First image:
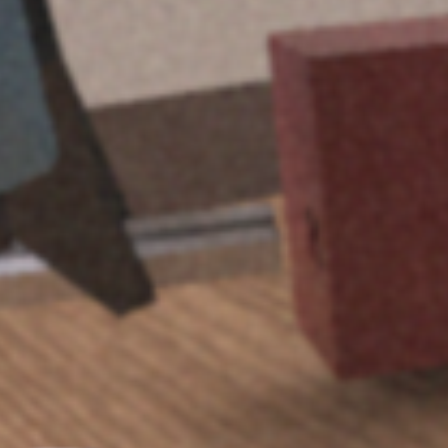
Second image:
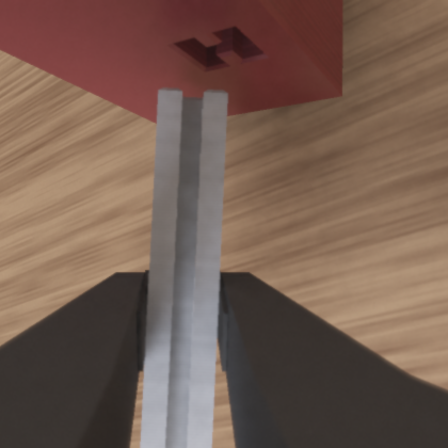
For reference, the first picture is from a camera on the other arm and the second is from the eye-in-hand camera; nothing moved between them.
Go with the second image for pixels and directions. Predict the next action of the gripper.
Roll the held component 32° counterclockwise, as seen from its rear end. Shift the held component 3.9 mm right and 2.3 mm to the near side. Then push it straight in.
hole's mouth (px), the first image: [313, 238]
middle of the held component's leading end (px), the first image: [277, 237]
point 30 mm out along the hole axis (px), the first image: [168, 258]
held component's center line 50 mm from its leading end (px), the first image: [32, 269]
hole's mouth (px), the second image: [218, 51]
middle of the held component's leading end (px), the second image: [192, 99]
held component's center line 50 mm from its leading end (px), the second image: [177, 421]
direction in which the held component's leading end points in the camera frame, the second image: [0.05, -1.00, 0.04]
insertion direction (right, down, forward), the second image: [0.02, -1.00, 0.06]
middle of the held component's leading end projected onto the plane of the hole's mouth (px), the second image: [193, 57]
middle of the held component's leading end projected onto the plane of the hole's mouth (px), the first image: [308, 233]
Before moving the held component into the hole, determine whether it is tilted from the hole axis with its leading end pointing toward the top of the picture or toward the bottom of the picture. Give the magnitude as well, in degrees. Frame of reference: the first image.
down, 1°
